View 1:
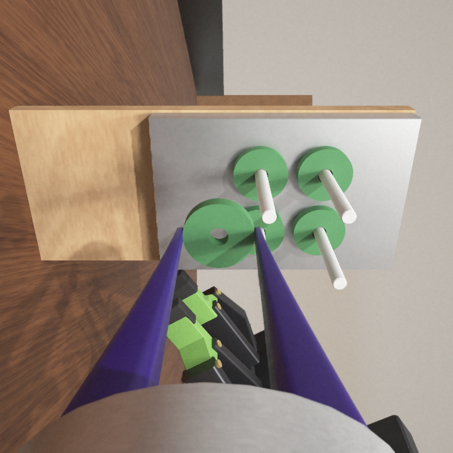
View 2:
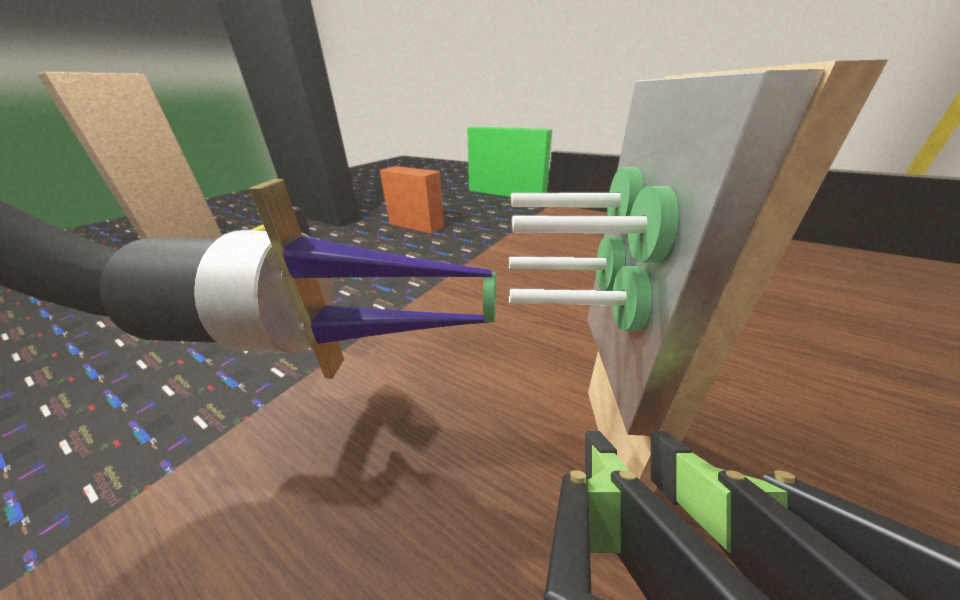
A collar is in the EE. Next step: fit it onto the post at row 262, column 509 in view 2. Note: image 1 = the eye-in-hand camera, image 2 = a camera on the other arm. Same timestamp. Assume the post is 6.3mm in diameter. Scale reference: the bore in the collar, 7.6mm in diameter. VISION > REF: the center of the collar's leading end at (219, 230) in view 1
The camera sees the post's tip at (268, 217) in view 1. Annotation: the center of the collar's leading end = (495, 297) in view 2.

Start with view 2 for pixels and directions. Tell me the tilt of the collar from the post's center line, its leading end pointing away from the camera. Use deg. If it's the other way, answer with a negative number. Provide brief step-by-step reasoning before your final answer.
If it were straight, the collar would be seen about 91° from end-on
It's seen about 92° from end-on
Its rear end leans 92 - 91 = 1° further from the camera, so its leading end points nearer to the camera
Answer: -1
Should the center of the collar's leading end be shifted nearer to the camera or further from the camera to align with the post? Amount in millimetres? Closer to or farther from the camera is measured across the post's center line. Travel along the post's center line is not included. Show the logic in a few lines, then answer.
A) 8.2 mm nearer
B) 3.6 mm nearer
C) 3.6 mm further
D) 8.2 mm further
View 2: leading end at (495, 297), post at (509, 262)
View 1: leading end at (219, 230), post at (268, 217)
Let g be the gap along the axis, d the offset away from view 2's camera, and s the offset downward in view 2
s ≈ 18.9 mm
In view 2 it looks 7.3 mm out along the axis: 1.0 g + 0.02 d = 7.3
In view 1 it looks 1.2 mm out along the axis: 0.44 g - 0.86 d + 0.27 s = 1.2
Solving: g = 7.1 mm, d = 8.2 mm
Answer: A
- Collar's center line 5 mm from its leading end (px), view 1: (218, 236)
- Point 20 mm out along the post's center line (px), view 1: (273, 240)
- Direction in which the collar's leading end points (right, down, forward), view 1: [0.01, -0.44, 0.90]
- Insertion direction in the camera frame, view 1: [0.00, -0.45, 0.89]
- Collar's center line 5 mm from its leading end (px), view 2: (486, 297)
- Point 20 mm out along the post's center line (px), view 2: (471, 262)
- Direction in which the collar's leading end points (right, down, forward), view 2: [1.00, 0.02, -0.08]
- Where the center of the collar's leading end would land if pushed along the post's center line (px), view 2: (508, 297)
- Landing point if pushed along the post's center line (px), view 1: (219, 222)
